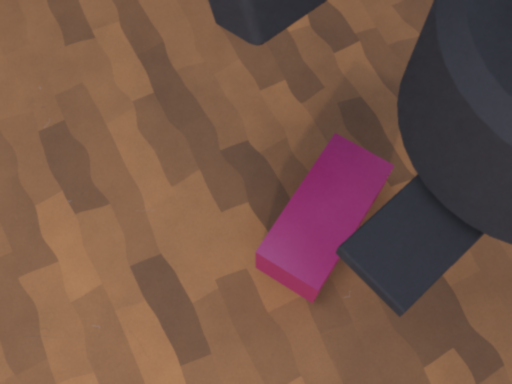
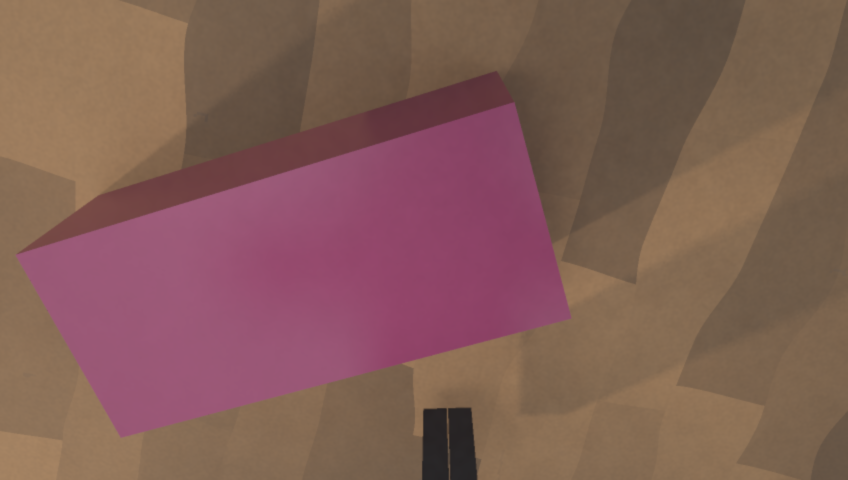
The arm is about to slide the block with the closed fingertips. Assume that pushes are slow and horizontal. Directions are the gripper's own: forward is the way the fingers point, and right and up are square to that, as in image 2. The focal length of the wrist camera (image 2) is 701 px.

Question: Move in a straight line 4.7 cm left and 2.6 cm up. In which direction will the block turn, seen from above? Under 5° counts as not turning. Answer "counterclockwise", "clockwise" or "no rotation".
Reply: clockwise

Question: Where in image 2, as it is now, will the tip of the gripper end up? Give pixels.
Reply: (157, 330)

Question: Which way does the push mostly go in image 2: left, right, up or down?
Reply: left

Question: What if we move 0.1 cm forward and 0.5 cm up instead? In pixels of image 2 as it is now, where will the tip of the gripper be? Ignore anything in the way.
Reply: (447, 421)
